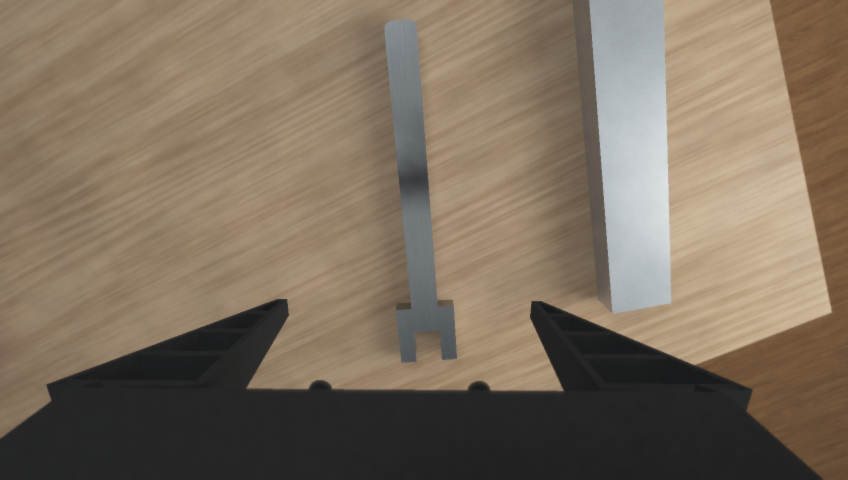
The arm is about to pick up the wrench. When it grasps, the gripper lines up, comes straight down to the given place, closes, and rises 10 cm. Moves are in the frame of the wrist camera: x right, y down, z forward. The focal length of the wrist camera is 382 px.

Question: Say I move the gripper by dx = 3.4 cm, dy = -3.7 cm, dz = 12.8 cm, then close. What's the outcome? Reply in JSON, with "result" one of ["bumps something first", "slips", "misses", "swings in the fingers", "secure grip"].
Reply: {"result": "secure grip"}

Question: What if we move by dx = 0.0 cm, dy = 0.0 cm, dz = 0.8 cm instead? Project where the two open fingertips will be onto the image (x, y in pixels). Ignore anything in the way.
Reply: (295, 303) and (525, 305)

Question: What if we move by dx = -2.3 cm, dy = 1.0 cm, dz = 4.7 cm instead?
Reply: (275, 311) and (458, 312)

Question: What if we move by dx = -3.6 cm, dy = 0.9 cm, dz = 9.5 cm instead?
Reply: (284, 294) and (431, 295)

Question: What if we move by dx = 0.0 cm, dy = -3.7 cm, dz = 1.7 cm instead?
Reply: (302, 213) and (519, 215)
